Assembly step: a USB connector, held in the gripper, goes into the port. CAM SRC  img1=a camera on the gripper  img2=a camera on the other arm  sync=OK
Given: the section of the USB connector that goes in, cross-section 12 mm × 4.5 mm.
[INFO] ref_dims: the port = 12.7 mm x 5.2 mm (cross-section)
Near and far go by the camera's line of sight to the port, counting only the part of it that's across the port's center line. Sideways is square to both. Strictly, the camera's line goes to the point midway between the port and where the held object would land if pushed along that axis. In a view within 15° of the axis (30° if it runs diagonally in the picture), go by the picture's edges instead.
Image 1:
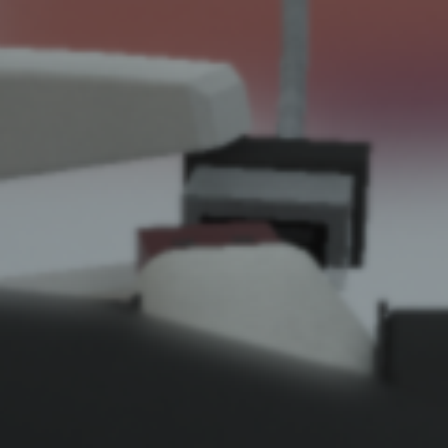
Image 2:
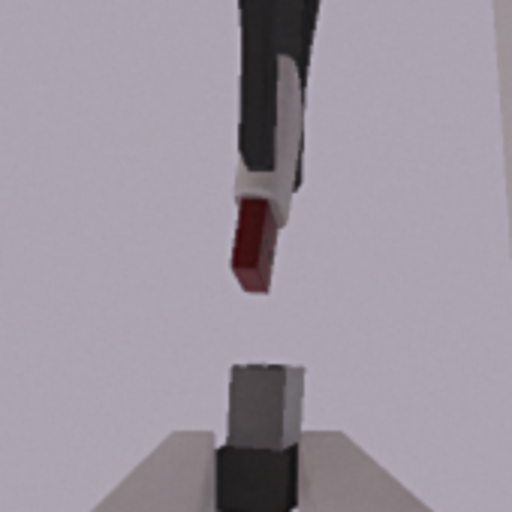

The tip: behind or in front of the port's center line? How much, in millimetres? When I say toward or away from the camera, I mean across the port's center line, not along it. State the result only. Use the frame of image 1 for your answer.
1.5 mm in front

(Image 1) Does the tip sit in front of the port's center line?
yes

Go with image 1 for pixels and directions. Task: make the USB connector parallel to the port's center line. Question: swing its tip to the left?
no

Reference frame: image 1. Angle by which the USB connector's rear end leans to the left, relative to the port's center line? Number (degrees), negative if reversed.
-17

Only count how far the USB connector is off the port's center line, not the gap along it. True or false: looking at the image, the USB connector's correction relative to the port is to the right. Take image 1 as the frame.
True

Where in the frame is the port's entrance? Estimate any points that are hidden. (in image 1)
(263, 244)

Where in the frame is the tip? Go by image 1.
(202, 247)

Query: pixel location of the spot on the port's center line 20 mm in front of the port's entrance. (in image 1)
(243, 303)

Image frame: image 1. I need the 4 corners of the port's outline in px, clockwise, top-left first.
(199, 214), (328, 222), (326, 272), (197, 265)

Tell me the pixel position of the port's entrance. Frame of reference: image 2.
(269, 365)

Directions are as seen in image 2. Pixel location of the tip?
(249, 281)

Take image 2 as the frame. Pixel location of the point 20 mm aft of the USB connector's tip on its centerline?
(267, 166)

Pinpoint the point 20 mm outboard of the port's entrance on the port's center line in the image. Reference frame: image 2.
(276, 243)

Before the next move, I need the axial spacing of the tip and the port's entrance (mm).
13.4

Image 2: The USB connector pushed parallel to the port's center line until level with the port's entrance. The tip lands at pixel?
(245, 364)

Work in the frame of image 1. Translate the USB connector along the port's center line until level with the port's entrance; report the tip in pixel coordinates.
(218, 211)
